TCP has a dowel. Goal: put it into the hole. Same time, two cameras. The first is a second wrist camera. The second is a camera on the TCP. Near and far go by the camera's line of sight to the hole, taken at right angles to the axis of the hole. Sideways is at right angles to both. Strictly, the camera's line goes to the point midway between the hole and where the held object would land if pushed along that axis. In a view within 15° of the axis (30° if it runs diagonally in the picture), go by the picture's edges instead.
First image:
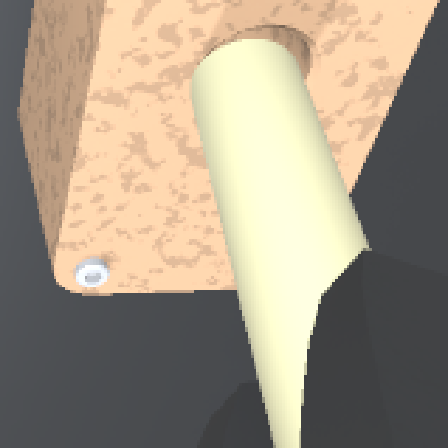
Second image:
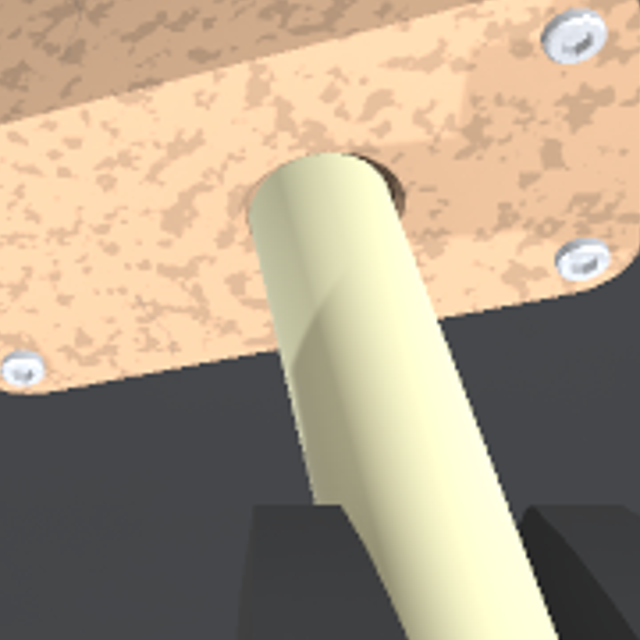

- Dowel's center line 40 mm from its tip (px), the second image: (415, 530)
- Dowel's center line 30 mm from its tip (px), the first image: (299, 261)
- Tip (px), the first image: (244, 84)
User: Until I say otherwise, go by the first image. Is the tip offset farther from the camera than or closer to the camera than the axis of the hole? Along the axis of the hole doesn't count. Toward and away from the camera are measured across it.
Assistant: Closer
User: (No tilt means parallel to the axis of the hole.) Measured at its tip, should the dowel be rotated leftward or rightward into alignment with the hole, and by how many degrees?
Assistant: Leftward, 4°
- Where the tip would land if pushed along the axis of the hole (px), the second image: (317, 202)
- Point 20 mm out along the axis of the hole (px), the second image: (351, 374)
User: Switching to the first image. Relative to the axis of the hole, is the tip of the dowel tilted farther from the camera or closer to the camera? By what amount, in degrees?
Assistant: Farther, 7°
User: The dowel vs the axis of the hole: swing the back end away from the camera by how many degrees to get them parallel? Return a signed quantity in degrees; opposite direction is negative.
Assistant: +7
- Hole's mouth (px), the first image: (255, 78)
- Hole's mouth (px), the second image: (320, 213)
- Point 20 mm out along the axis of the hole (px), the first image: (311, 195)
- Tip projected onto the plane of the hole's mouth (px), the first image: (241, 78)
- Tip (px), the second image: (318, 210)
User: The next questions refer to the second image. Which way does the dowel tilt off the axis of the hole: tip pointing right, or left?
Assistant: Left
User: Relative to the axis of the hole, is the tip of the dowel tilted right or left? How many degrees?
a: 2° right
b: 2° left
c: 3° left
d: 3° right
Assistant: c
